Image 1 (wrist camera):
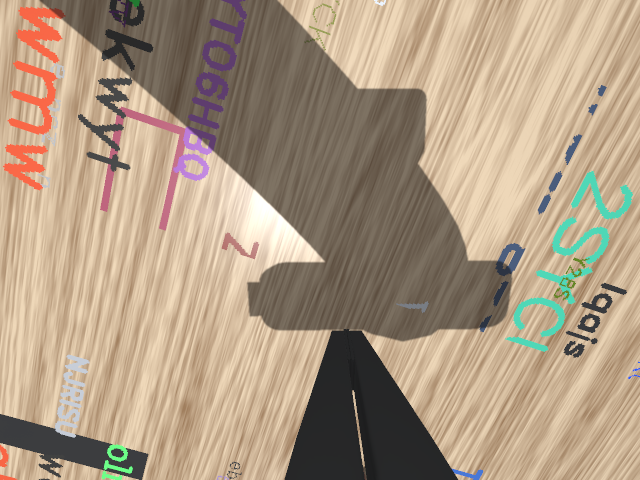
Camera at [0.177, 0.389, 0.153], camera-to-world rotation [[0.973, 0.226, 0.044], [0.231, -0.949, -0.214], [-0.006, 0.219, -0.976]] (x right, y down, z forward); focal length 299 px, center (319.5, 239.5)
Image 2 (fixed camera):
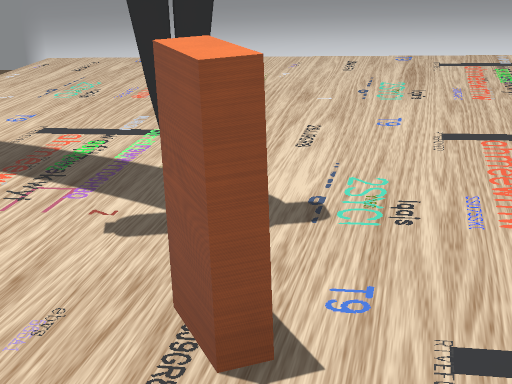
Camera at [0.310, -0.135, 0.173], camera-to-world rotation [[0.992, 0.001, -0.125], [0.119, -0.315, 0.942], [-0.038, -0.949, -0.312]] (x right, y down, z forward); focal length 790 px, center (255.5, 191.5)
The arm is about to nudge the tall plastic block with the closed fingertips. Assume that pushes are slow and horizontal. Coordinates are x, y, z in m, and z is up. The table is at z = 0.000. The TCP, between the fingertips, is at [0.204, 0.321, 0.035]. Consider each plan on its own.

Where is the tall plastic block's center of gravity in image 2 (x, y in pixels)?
[212, 197]

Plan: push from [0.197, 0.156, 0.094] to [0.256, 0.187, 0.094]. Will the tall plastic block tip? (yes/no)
yes

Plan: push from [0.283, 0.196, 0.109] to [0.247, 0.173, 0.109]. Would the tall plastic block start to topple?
Yes.
